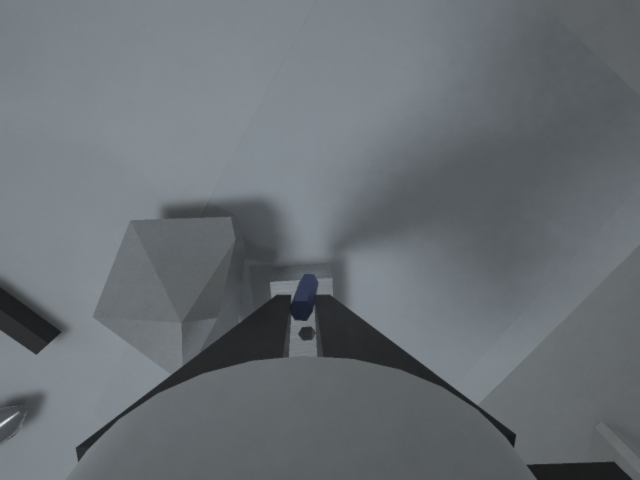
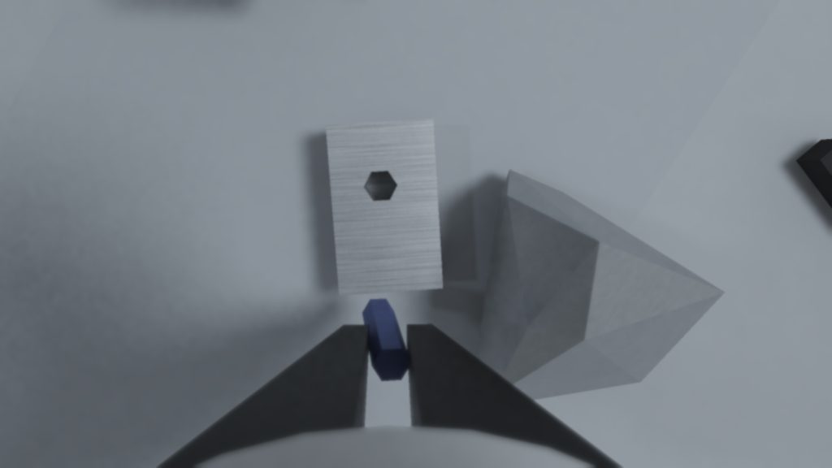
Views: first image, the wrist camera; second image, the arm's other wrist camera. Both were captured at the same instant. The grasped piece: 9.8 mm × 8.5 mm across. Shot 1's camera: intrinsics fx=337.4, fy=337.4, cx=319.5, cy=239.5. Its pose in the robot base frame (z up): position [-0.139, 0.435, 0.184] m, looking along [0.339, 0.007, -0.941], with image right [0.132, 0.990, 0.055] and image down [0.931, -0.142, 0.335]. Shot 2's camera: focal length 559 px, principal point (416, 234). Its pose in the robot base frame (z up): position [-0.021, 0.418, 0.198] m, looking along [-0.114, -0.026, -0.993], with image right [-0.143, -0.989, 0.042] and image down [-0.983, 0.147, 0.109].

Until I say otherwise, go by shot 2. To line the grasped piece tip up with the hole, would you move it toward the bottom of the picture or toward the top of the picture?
Up

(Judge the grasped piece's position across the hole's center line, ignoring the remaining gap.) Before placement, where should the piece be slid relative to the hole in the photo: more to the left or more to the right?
It should be slid more to the right.

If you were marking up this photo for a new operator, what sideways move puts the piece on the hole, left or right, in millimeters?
Right, 0.8 mm

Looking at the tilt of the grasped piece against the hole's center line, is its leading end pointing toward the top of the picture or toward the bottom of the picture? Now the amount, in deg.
Up, 7.5°

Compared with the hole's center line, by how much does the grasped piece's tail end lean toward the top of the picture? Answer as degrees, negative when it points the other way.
-7.5

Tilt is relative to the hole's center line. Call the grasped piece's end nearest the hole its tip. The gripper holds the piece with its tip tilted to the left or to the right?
The tip is tilted to the left.

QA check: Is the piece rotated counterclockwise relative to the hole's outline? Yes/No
No

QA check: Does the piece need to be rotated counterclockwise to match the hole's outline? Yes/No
Yes
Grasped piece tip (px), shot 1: (309, 282)
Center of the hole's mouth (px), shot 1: (307, 333)
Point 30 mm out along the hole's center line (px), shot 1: (308, 370)
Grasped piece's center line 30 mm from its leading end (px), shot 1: (302, 305)
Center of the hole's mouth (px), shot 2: (380, 186)
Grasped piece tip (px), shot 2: (378, 311)
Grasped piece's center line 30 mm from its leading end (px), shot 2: (389, 355)
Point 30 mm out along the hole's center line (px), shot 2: (378, 188)
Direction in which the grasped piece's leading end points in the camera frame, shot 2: [-0.16, -0.24, 0.96]
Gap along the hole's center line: 10.6 mm
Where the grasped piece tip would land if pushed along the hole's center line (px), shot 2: (379, 303)
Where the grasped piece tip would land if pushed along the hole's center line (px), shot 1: (308, 273)

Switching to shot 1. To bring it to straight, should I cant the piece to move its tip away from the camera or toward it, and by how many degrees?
Tip toward the camera, 7.8°

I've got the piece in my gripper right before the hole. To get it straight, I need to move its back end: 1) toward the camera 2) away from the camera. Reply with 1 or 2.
2

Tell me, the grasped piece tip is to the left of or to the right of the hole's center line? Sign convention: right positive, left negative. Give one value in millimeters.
2.1
